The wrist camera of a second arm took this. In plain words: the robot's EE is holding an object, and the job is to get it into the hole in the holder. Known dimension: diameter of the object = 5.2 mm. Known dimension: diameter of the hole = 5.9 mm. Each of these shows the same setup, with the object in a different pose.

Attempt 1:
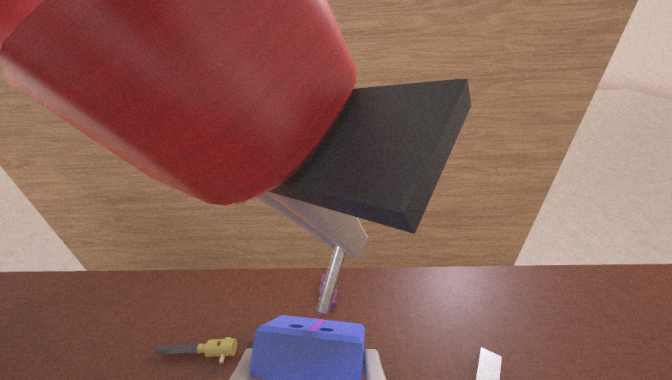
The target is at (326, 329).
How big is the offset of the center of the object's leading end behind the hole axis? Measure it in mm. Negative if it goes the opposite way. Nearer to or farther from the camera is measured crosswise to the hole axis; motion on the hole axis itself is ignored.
-2.1
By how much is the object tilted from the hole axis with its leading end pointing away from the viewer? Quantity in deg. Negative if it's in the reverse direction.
11
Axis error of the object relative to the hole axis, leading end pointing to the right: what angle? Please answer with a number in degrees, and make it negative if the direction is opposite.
-12
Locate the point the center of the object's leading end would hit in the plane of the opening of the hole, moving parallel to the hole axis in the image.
(320, 330)

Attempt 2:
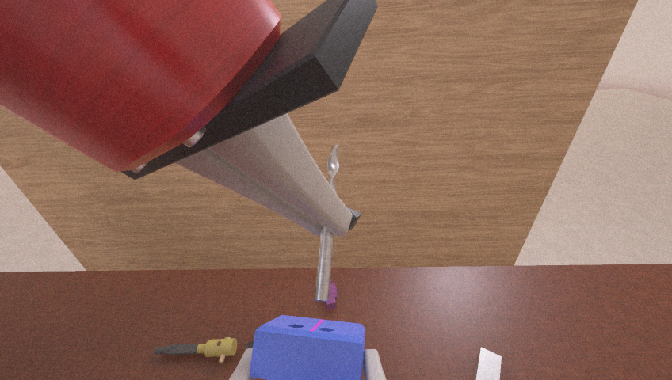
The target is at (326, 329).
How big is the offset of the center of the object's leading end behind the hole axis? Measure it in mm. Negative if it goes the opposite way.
-10.8
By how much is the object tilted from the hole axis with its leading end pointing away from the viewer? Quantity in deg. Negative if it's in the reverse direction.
-2
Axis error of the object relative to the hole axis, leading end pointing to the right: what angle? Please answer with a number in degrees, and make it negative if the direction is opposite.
0
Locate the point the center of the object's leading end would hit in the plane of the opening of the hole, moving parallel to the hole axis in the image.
(318, 336)

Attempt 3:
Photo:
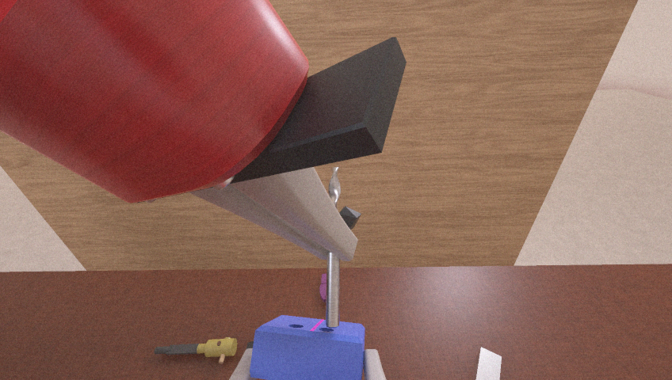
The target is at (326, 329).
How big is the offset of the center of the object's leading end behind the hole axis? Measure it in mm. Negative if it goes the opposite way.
-4.1
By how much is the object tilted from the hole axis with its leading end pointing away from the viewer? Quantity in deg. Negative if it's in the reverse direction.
5
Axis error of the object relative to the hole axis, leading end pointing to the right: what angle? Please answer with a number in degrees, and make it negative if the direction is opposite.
4
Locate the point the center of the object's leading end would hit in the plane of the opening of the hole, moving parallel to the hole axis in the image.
(331, 332)

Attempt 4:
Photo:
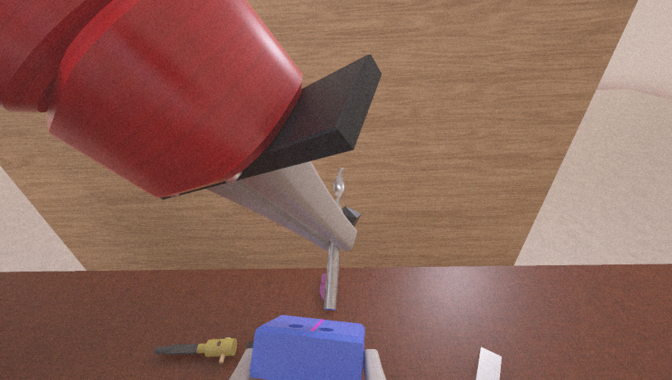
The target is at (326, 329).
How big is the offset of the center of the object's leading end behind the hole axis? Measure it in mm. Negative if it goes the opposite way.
1.0
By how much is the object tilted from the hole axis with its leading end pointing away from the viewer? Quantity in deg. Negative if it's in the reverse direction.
-4
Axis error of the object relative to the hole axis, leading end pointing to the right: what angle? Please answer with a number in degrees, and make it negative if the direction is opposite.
0
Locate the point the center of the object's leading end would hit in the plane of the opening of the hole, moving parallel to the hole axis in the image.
(328, 329)

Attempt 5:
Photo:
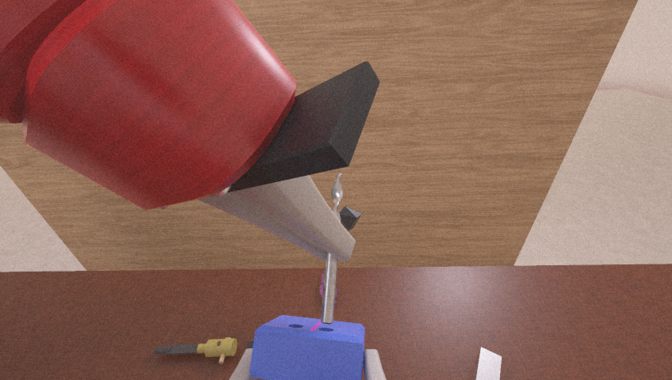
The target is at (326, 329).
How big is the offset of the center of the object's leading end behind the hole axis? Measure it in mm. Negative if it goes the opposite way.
0.2
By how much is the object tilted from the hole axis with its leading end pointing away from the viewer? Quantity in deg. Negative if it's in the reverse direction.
0
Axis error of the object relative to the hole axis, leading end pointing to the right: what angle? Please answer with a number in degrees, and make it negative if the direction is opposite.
0
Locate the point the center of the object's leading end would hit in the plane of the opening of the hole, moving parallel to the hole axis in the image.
(326, 329)

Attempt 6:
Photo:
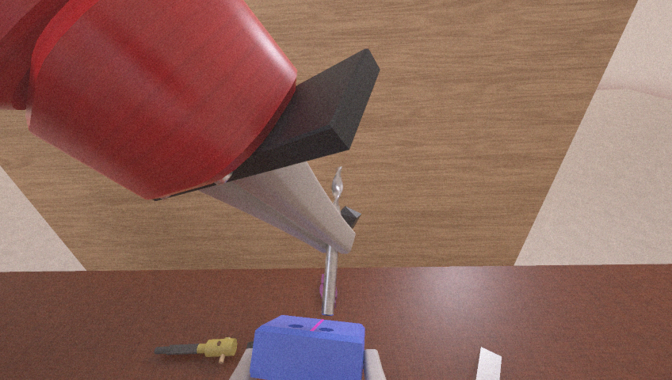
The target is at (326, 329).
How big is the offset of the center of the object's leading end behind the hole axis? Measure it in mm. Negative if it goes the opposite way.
0.0
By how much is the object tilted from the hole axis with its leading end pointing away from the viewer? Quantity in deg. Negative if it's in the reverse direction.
0
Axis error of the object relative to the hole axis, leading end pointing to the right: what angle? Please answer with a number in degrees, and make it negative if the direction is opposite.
0
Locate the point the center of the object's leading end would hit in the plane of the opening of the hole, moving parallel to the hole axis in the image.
(326, 329)

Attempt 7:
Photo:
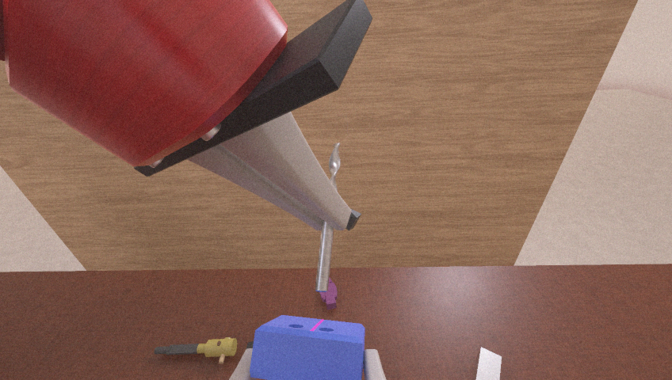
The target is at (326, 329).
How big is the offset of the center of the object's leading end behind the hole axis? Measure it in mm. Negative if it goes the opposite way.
-3.1
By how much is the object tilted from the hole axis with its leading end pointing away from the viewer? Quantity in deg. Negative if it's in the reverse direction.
3
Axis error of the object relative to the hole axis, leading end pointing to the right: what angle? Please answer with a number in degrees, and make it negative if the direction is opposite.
-1
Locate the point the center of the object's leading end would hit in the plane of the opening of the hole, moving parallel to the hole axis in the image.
(317, 330)

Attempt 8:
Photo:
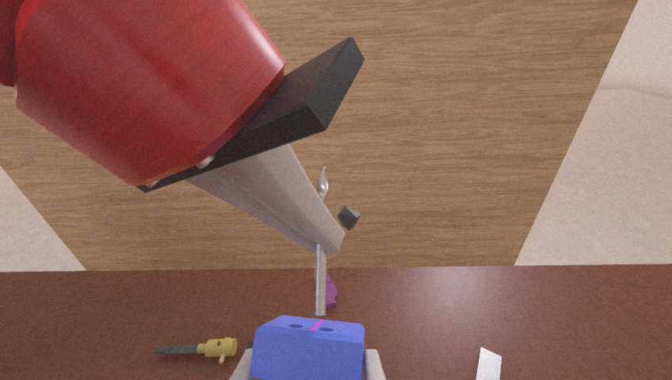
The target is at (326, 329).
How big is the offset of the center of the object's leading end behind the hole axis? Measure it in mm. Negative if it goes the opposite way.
-2.7
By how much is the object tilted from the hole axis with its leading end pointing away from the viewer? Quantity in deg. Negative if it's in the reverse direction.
-3
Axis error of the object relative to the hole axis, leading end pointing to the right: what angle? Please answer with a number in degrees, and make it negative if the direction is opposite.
4
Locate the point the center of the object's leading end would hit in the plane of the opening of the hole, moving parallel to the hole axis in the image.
(318, 330)
